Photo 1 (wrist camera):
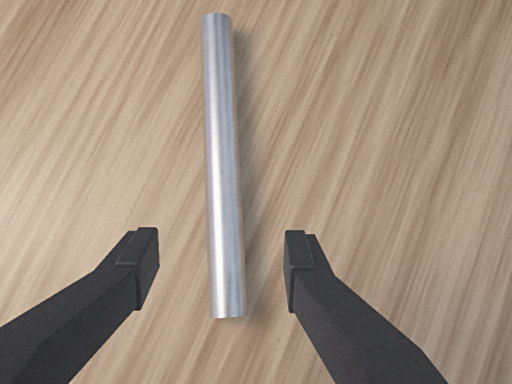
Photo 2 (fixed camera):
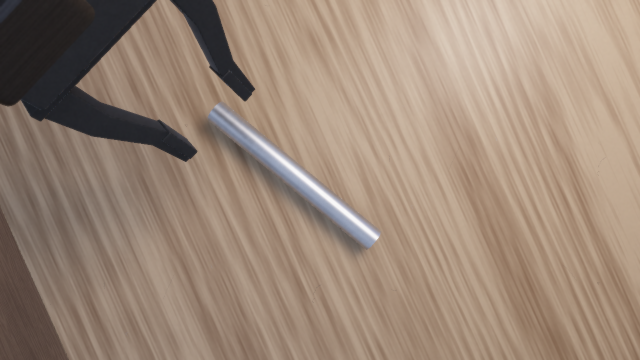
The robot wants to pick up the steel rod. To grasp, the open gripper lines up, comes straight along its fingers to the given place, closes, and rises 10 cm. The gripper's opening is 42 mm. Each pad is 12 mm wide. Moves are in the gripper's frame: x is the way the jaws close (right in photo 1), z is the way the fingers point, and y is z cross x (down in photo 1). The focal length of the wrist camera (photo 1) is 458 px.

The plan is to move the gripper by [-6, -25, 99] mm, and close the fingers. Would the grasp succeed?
No.

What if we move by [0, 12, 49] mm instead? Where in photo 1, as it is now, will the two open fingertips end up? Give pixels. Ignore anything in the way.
[182, 227] and [276, 228]

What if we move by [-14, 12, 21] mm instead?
[135, 252] and [243, 254]
